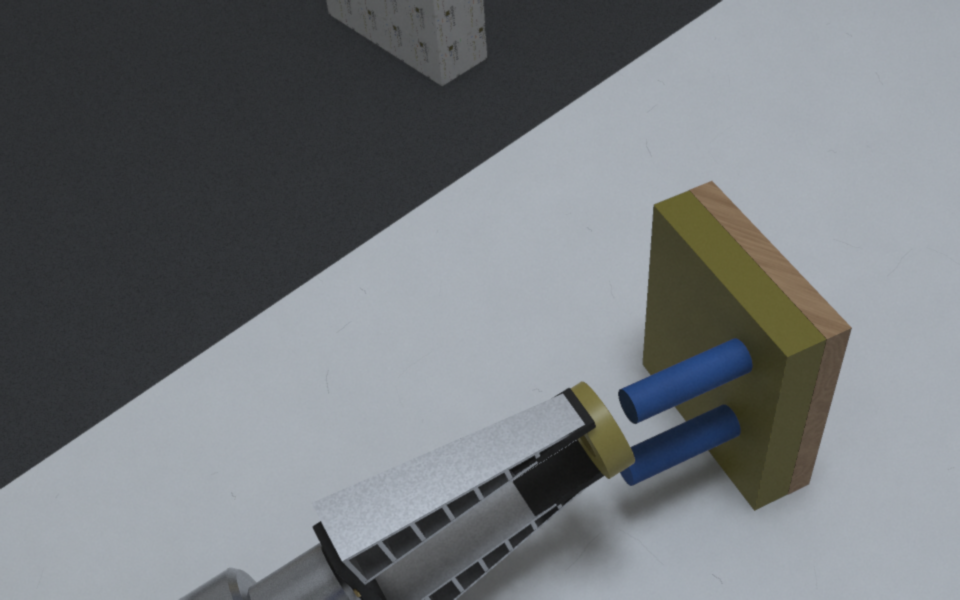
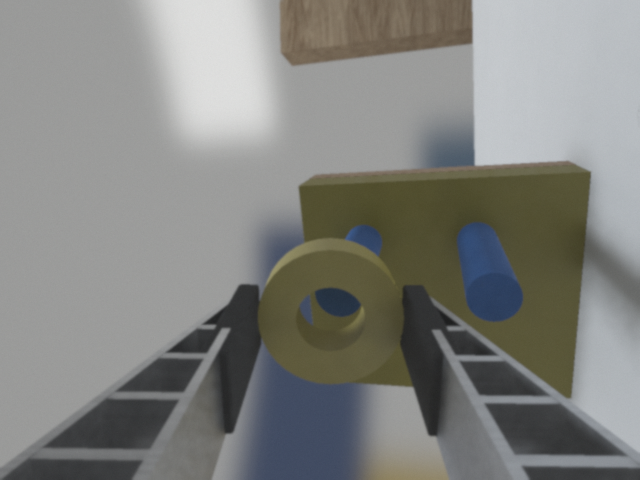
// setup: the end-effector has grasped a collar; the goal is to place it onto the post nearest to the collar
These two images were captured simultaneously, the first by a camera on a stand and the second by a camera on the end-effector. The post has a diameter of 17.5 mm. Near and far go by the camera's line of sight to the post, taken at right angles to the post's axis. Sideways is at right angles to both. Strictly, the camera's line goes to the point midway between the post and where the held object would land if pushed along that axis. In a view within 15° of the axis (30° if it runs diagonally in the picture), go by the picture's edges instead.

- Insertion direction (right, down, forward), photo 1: [0.90, -0.37, 0.25]
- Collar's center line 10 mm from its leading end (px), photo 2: (330, 314)
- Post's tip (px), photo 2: (338, 294)
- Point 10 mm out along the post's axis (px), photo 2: (332, 307)
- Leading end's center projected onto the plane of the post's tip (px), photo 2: (338, 287)
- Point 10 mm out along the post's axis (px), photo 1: (608, 415)
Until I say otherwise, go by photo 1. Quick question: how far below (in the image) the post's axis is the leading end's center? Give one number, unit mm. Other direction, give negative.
2.6
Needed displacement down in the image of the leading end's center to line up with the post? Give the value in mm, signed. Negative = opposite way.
-2.6
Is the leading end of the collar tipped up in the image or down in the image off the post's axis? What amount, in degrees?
Up, 8°
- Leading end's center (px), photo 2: (330, 301)
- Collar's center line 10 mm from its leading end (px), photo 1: (589, 433)
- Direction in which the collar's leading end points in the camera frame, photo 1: [0.85, -0.52, 0.10]
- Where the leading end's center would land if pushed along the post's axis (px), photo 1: (631, 411)
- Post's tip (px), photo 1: (627, 406)
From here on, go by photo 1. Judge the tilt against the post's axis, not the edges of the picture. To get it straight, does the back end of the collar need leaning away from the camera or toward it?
Toward the camera
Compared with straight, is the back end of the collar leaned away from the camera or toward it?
Away from the camera
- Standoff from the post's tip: 12.2 mm
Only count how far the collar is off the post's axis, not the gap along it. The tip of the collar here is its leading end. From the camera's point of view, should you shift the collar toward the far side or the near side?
The far side
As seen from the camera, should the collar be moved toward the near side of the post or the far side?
far
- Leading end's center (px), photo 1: (608, 421)
